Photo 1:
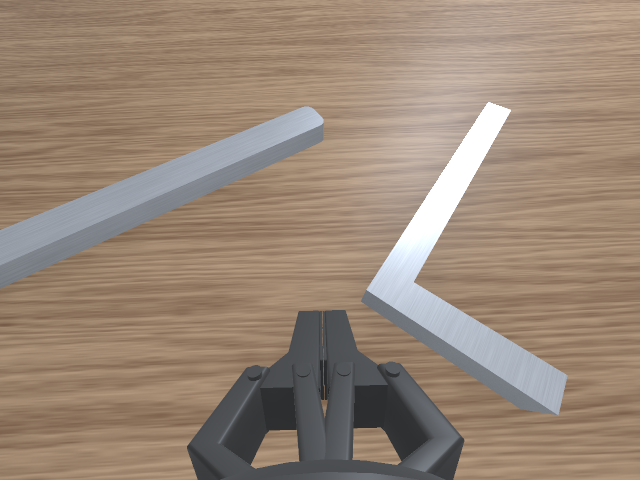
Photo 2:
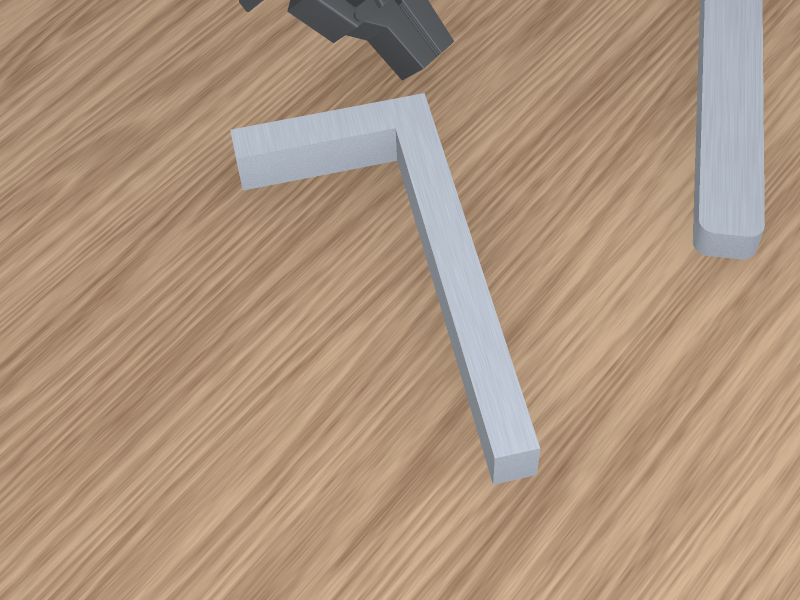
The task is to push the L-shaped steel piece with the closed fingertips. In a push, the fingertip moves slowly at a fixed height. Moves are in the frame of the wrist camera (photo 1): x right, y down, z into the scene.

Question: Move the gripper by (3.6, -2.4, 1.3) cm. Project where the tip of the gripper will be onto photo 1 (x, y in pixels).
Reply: (395, 271)

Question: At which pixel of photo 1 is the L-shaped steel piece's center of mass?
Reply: (450, 226)

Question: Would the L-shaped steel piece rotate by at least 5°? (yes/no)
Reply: no
